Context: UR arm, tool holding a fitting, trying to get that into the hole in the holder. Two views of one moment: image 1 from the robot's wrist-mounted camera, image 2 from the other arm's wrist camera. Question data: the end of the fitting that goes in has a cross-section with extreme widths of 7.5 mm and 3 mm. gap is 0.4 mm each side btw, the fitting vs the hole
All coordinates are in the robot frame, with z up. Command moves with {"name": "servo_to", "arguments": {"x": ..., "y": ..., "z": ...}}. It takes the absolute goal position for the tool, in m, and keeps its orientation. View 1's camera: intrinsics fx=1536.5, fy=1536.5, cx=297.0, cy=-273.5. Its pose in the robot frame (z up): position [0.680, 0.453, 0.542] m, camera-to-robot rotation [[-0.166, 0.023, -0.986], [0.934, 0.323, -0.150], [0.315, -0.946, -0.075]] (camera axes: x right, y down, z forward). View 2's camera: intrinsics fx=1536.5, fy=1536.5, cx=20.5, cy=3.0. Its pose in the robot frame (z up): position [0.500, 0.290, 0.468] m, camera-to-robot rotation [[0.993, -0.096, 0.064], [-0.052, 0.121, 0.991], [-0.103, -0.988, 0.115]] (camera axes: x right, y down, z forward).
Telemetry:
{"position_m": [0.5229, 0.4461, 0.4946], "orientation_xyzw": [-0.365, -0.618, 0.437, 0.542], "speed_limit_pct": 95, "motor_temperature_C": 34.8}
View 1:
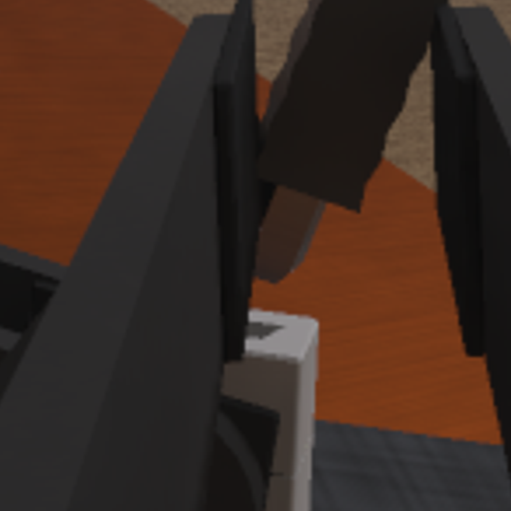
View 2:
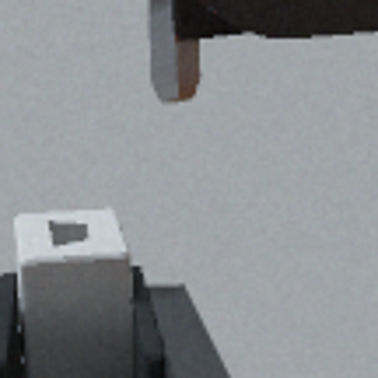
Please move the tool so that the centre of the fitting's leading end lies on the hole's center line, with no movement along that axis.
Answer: {"name": "servo_to", "arguments": {"x": 0.5109, "y": 0.4422, "z": 0.4940}}

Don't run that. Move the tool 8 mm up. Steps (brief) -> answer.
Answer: Now at [0.5229, 0.4461, 0.4946]
Move by [0.0000, 0.0000, 0.0080]
x: 0.5229 + 0.0000 = 0.5229
y: 0.4461 + 0.0000 = 0.4461
z: 0.4946 + 0.0080 = 0.5026
So: {"name": "servo_to", "arguments": {"x": 0.5229, "y": 0.4461, "z": 0.5026}}
